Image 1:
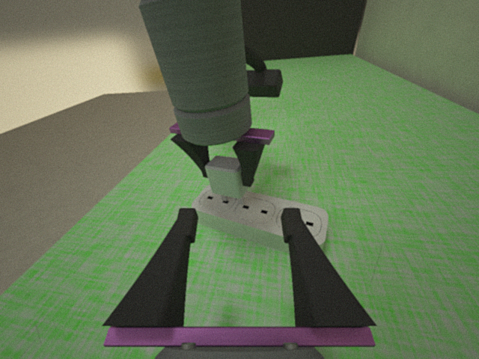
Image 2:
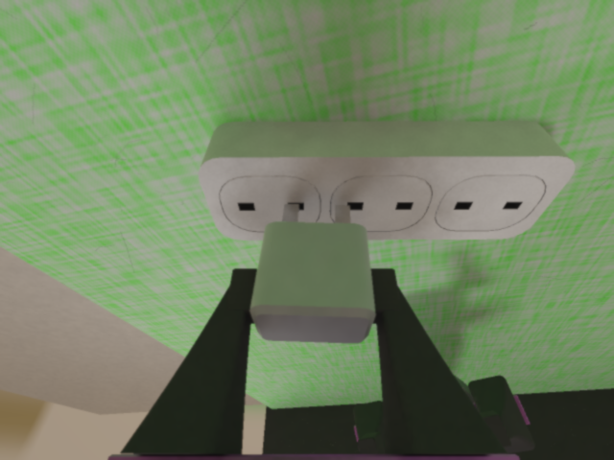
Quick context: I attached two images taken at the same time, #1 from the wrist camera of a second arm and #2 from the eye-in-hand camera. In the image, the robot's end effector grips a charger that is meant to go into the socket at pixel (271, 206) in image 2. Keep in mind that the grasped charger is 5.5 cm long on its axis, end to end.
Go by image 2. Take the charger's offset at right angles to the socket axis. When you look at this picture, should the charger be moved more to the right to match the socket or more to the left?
left

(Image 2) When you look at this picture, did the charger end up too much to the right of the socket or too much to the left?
right

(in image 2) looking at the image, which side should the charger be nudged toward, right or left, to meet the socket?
left

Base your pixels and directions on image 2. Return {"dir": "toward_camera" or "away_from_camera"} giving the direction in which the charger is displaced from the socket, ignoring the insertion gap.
{"dir": "toward_camera"}

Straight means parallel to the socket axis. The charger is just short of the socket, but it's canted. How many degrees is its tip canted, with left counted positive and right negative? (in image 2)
-2°
